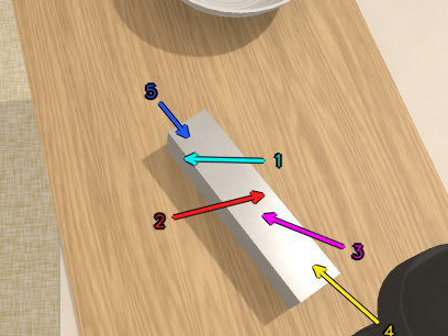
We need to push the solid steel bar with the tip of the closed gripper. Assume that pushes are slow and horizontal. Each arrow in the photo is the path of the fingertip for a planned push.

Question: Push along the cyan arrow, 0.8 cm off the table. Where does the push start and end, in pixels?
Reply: From (262, 160) to (186, 158)

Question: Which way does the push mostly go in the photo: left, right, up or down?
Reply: left

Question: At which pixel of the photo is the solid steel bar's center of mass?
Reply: (246, 205)

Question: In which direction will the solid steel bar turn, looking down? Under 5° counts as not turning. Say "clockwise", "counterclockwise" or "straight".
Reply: counterclockwise
